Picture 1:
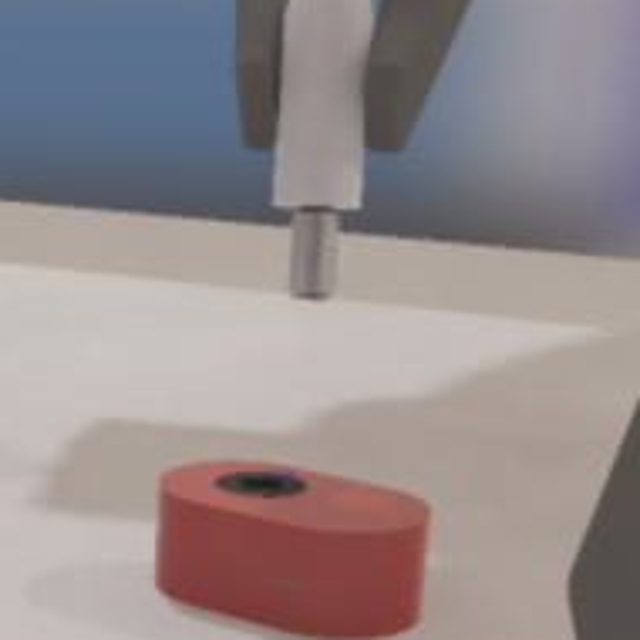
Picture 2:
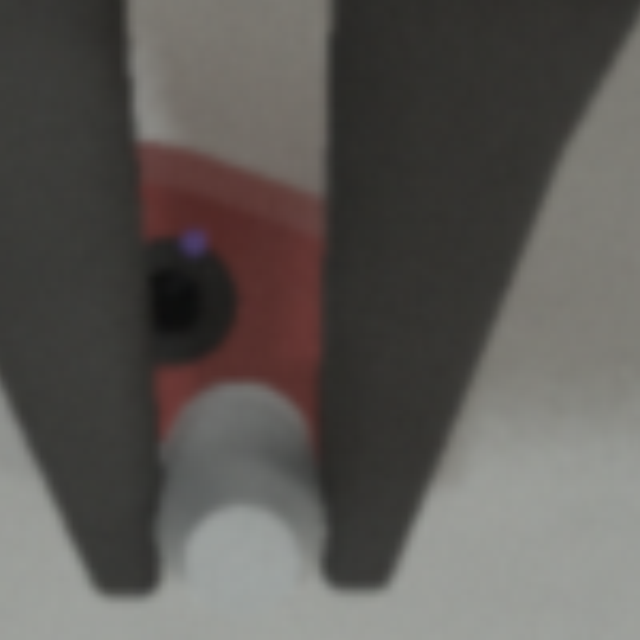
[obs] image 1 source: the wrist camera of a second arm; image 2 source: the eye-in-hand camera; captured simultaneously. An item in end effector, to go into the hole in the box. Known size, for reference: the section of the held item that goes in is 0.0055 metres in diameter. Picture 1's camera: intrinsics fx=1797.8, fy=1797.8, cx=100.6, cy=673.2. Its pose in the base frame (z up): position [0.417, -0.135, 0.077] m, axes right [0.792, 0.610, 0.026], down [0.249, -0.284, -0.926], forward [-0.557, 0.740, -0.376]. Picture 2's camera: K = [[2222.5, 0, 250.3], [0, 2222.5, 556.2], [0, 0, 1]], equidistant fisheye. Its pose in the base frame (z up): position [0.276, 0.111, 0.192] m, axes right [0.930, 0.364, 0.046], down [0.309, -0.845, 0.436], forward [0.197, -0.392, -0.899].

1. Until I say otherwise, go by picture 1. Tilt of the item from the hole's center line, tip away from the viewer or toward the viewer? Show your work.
If it were straight, the item would be seen about 80° from end-on
It's seen about 91° from end-on
Its back end leans 91 - 80 = 11° away from the viewer, so its tip points toward the viewer
=> toward
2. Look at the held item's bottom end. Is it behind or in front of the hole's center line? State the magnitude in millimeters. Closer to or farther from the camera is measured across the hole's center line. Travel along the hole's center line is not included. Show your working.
Picture 1: tip at (310, 300), hole at (260, 484)
Picture 2: tip at (238, 422), hole at (169, 302)
Let g be the gap along the axis, d the offset away from picture 1's camera, and s the offset to the right in picture 1
s ≈ 4.6 mm
In picture 1 it looks 22.3 mm out along the axis: 0.96 g + 0.27 d = 22.3
In picture 2 it looks 9.2 mm out along the axis: 0.33 g - 0.93 d - 0.14 s = 9.2
Solving: g = 23.8 mm, d = -2.1 mm
=> in front, 2.1 mm
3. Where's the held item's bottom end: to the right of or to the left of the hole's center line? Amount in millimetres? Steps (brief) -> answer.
Tip at (310, 300), hole at (260, 484)
Gap along the axis ≈ 23.8 mm
Pushed straight in, it lands at (297, 491)
Its miss has a component of 36.7 px to the right
Scale that way ≈ 7.96 px/mm
Offset = 36.7 / 7.96 = 4.6 mm
=> right, 4.6 mm
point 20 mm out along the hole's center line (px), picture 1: (270, 327)
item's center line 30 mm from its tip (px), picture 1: (327, 39)
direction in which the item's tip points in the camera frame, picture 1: [-0.04, 0.98, 0.20]
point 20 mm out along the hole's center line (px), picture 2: (172, 389)
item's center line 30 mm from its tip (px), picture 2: (240, 521)
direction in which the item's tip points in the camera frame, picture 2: [-0.01, -0.26, 0.96]
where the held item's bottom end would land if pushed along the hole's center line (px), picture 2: (227, 316)
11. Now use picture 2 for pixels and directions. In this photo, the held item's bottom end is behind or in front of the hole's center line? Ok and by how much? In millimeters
behind, 1.6 mm
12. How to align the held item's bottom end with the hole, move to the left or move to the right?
left
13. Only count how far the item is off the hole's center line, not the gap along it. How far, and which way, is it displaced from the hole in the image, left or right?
4.8 mm right
